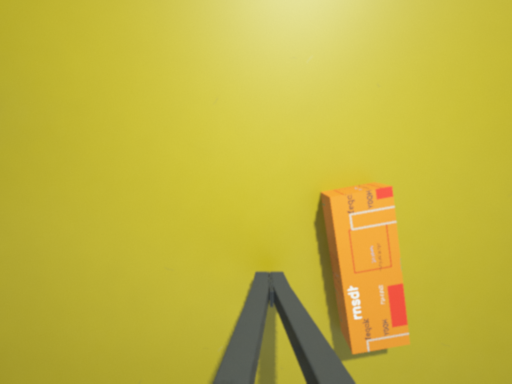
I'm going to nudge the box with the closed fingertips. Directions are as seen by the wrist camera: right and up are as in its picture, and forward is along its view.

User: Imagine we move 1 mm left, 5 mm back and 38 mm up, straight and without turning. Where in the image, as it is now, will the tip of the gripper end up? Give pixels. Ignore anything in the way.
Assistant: (267, 218)

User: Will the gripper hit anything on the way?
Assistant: No
